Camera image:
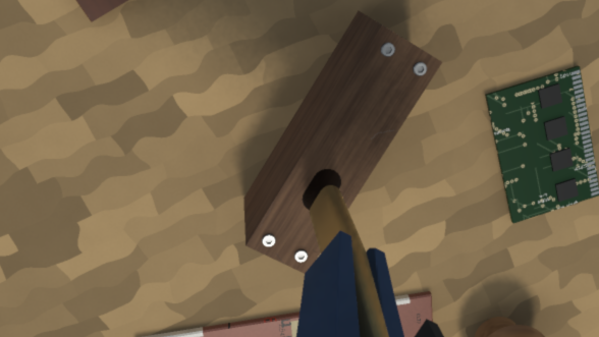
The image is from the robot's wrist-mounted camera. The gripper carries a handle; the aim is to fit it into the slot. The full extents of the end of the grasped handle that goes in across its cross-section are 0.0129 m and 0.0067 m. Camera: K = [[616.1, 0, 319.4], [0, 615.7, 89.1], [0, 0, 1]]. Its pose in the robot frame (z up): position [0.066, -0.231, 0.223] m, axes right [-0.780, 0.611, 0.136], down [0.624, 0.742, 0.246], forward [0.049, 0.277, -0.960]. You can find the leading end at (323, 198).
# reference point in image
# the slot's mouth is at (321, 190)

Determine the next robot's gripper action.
It's lined up and straight, so push it straight in.
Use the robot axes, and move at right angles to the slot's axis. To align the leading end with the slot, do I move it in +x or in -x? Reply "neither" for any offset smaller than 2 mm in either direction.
neither
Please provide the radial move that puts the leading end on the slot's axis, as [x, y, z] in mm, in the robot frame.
[-0.4, -0.1, 0.0]
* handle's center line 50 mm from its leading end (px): (353, 283)
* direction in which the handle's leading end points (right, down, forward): [-0.14, -0.24, 0.96]
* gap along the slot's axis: 5.2 mm
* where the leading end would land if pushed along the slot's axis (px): (321, 191)
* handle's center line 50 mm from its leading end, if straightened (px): (352, 284)
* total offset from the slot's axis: 0.4 mm
